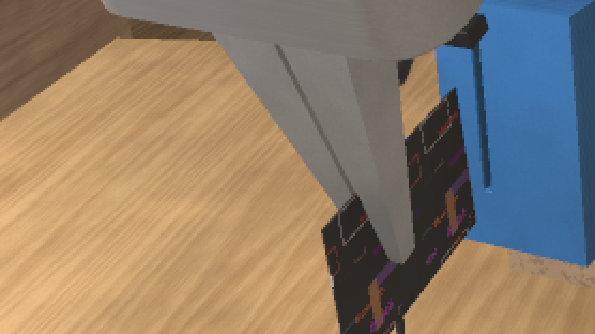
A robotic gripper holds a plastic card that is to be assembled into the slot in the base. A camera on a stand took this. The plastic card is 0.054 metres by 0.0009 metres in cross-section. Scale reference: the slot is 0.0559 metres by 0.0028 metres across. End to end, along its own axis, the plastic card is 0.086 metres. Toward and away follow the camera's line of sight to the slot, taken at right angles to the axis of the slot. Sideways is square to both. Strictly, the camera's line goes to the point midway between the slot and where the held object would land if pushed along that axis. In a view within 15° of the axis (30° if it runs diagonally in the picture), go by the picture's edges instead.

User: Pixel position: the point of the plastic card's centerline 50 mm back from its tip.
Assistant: (395, 238)

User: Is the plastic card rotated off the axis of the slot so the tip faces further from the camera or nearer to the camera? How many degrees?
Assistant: Further, 3 degrees

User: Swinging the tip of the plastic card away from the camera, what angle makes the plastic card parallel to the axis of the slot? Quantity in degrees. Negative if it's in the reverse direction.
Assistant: -3

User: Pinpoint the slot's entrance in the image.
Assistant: (481, 117)

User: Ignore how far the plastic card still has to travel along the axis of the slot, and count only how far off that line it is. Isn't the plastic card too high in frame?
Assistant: No

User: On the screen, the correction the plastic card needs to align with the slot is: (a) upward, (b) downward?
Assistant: (a) upward

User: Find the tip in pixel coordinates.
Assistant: (465, 155)

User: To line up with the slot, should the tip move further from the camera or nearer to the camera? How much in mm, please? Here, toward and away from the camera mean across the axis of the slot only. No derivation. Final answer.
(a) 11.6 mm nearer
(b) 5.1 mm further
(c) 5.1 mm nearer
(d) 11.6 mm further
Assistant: a

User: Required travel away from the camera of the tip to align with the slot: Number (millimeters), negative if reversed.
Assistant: -11.6

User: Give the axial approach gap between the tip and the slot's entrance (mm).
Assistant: 5.0 mm

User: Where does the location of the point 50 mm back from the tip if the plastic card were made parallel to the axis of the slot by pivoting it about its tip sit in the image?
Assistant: (375, 222)

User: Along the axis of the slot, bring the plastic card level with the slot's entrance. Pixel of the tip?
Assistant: (473, 149)

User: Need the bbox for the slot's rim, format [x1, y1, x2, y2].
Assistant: [471, 41, 491, 191]

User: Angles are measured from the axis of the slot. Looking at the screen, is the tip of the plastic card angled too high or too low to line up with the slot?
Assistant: Too high

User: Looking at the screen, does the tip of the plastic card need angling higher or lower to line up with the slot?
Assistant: Lower

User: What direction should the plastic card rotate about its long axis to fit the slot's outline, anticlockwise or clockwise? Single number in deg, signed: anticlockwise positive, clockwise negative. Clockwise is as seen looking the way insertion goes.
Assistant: 0
